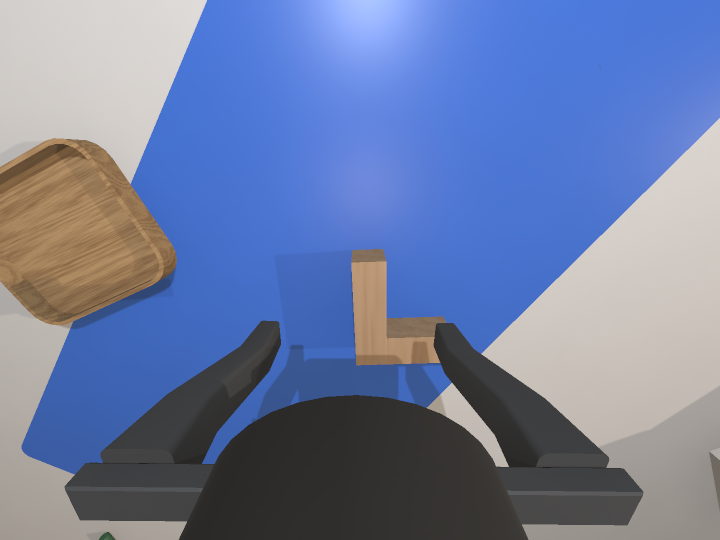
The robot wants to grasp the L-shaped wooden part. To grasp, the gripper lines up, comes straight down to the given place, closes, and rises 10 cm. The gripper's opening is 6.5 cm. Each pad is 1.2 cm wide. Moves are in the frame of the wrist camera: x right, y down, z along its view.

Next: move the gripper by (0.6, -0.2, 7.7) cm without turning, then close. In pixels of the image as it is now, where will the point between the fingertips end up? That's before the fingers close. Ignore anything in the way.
(366, 306)

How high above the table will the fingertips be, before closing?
0.6 cm

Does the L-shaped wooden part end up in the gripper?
Yes.
